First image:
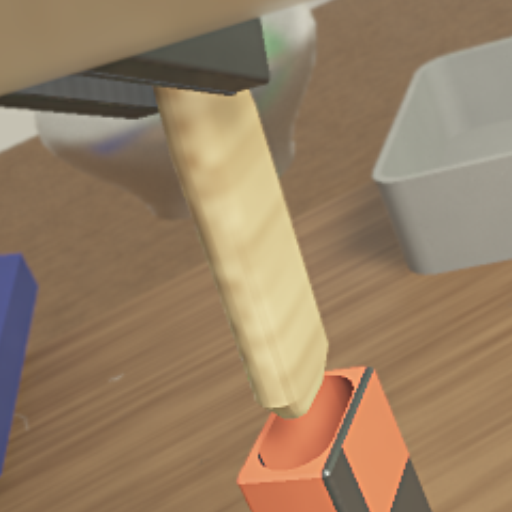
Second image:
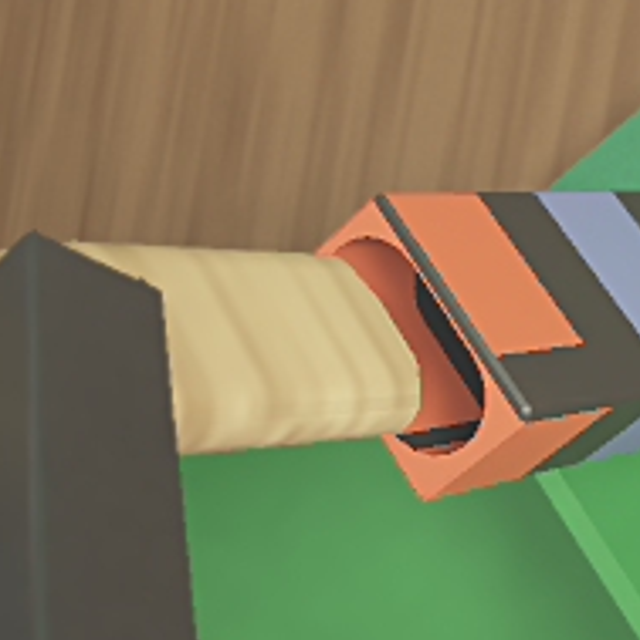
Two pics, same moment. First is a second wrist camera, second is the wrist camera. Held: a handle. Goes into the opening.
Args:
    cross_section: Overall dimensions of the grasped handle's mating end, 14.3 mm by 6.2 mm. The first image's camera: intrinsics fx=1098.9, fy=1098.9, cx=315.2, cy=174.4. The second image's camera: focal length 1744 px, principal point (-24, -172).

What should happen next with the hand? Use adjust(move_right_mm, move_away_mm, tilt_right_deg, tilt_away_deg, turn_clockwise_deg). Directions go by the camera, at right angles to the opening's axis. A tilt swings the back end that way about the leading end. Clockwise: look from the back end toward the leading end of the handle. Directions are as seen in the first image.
adjust(-0.5, 0.3, -5, 3, -2)
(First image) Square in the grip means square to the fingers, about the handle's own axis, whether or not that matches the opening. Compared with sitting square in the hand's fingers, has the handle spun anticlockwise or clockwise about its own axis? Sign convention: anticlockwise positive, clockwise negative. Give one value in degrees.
1
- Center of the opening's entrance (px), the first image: (306, 420)
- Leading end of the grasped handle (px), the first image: (301, 396)
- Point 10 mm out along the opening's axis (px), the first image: (277, 353)
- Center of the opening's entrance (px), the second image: (398, 343)
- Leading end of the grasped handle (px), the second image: (379, 341)
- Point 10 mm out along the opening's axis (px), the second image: (325, 352)
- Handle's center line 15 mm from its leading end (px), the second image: (275, 344)
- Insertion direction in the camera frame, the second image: [0.72, 0.14, 0.68]
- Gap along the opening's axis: 4 mm
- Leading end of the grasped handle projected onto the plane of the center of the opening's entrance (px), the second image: (404, 338)
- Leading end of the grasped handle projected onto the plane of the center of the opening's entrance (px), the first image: (311, 419)
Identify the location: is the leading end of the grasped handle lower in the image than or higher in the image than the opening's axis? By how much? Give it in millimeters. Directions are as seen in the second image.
0 mm
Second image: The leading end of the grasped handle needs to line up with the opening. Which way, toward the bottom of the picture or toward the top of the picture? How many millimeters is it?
0 mm
